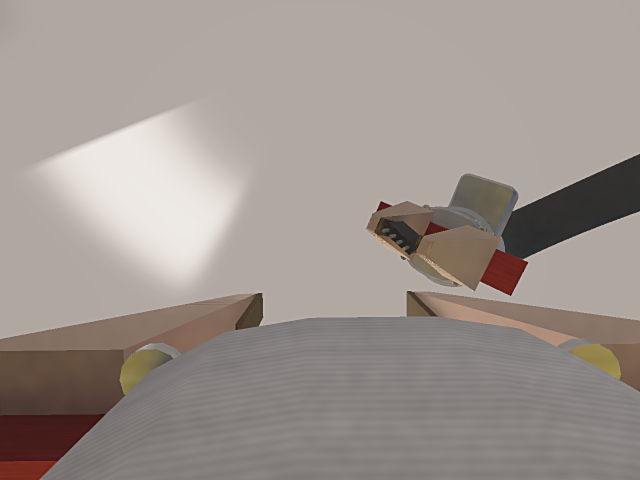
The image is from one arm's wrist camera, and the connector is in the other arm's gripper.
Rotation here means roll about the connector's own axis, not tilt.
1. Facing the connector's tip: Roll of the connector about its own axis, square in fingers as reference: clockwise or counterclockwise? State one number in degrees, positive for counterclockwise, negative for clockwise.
-18
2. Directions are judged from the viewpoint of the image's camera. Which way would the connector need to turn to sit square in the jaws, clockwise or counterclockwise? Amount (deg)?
18 degrees counterclockwise
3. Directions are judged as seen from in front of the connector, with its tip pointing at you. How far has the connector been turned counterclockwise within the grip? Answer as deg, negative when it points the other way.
-18
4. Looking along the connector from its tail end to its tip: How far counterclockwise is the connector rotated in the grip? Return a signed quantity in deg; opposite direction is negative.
18
